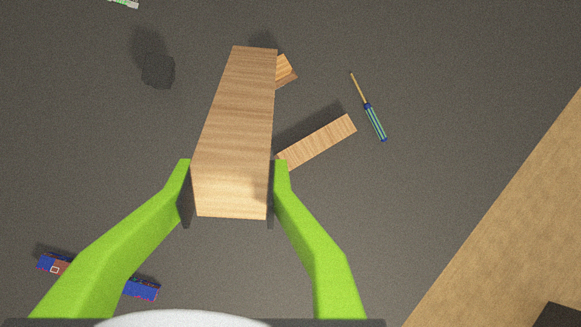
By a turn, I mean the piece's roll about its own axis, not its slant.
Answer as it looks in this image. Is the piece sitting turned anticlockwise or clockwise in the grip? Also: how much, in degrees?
Clockwise, 4.7 degrees
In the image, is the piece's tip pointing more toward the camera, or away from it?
Away
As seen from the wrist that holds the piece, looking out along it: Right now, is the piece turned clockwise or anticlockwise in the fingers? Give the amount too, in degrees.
Clockwise, 4.7 degrees
